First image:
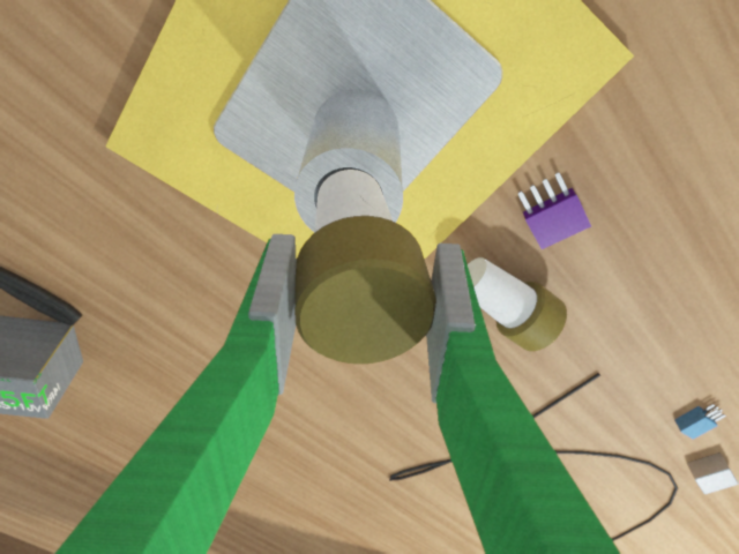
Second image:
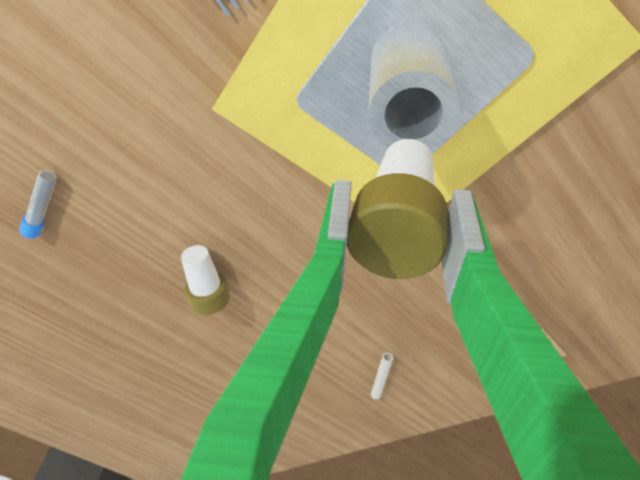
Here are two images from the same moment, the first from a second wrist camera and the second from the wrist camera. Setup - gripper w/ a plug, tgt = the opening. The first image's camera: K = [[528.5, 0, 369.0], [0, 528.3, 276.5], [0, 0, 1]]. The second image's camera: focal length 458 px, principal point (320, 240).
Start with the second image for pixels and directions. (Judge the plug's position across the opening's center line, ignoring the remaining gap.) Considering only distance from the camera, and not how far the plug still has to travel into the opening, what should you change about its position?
Move it closer to the camera

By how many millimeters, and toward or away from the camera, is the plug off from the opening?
8.6 mm away from the camera.

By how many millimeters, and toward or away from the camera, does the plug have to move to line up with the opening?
8.6 mm toward the camera.

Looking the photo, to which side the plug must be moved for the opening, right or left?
Right

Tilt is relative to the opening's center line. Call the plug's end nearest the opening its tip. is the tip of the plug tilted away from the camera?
yes

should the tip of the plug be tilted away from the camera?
no

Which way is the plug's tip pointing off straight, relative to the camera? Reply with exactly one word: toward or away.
away

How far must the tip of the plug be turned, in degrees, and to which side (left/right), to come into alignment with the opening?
6.8 degrees, left

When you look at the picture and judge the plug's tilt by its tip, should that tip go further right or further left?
The tip should go further left.
